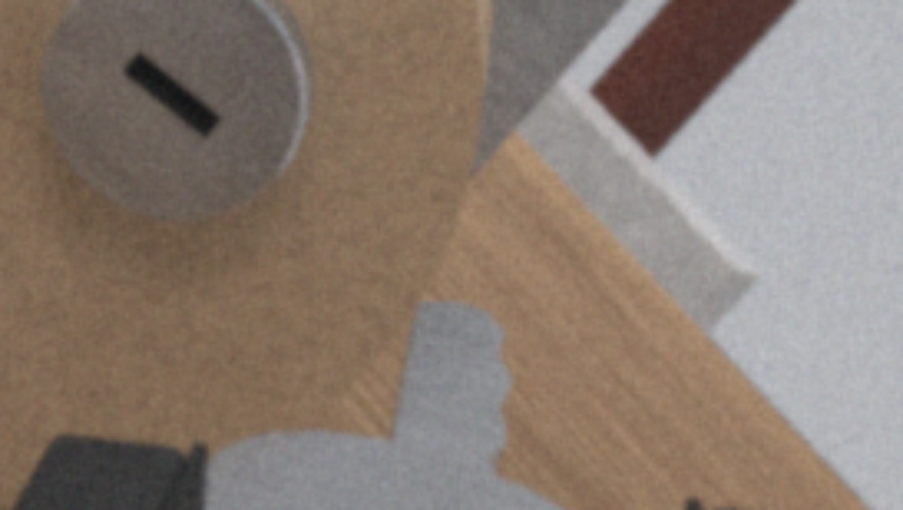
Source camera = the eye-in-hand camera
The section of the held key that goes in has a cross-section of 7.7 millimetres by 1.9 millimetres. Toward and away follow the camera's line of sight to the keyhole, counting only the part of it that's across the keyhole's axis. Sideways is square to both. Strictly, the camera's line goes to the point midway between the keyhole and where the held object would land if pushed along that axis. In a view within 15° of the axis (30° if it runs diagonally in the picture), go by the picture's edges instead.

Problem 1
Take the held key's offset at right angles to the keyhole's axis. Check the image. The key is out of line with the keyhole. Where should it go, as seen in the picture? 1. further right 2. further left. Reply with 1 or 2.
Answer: 2
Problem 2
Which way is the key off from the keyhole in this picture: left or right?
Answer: right
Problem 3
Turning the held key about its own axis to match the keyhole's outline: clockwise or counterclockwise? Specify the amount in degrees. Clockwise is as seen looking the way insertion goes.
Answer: 20° clockwise
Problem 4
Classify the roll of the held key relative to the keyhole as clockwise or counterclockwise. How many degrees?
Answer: 20° counterclockwise
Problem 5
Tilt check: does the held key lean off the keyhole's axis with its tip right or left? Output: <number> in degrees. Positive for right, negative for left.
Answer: 0
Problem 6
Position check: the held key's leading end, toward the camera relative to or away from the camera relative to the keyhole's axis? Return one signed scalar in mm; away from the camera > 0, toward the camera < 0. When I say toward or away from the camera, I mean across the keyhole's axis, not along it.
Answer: 4.1
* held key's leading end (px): (467, 318)
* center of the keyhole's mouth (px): (172, 95)
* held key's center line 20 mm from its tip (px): (455, 424)
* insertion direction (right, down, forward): [0.00, -0.34, 0.94]
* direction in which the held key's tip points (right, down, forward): [0.00, -0.34, 0.94]
